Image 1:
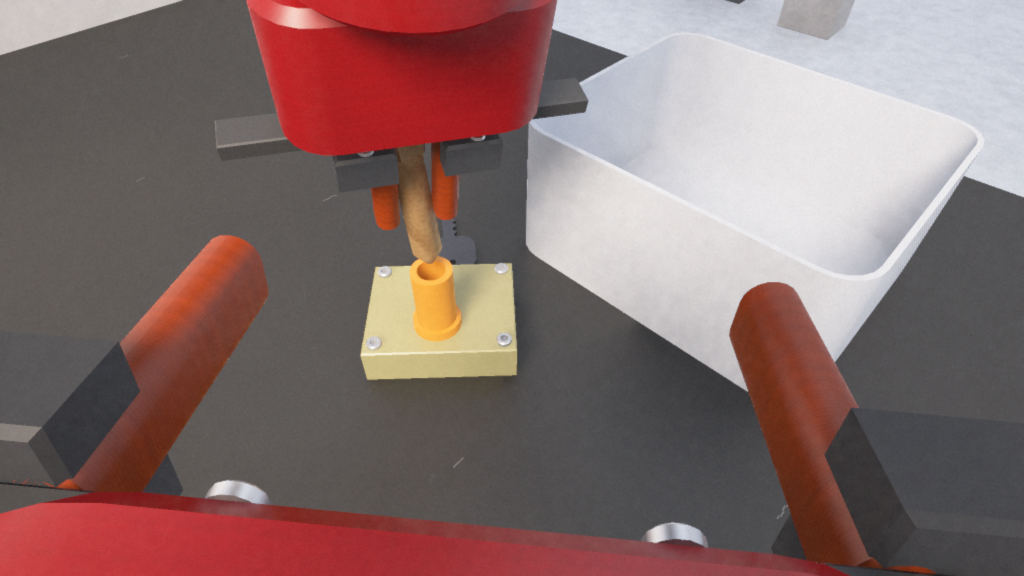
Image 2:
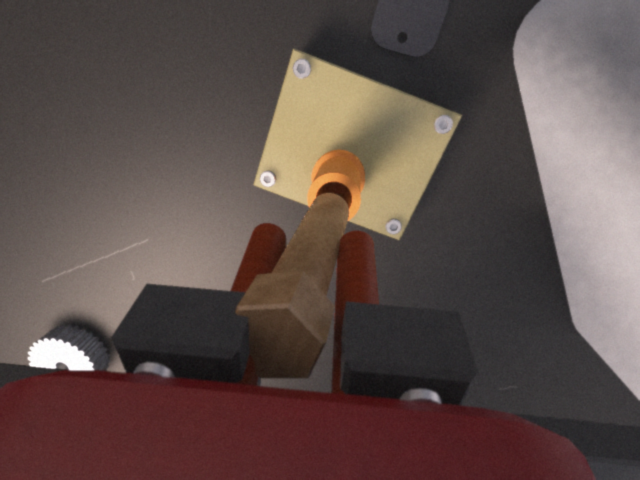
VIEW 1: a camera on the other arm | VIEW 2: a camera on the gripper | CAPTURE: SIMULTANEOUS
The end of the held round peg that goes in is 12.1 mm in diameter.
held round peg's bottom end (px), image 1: (429, 260)
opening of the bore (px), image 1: (431, 270)
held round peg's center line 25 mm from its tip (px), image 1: (419, 216)
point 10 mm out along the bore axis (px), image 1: (428, 252)
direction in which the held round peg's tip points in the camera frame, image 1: [0.07, 0.65, 0.76]
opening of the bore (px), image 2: (333, 199)
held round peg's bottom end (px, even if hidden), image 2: (332, 204)
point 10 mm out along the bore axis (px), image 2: (331, 208)
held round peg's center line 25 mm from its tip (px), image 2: (319, 235)
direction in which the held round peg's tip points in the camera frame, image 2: [0.18, -0.43, 0.89]
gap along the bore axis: 5.5 mm
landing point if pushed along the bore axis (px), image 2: (334, 199)
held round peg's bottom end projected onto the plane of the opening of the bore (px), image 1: (431, 270)
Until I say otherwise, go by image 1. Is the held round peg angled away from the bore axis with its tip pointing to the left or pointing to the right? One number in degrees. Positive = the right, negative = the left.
4
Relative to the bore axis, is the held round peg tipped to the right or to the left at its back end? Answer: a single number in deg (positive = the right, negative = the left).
-4
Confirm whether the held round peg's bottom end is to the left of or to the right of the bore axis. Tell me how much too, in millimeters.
0.0 mm
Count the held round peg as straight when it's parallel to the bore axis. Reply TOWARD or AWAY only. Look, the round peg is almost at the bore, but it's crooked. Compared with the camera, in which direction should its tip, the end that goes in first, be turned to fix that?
TOWARD
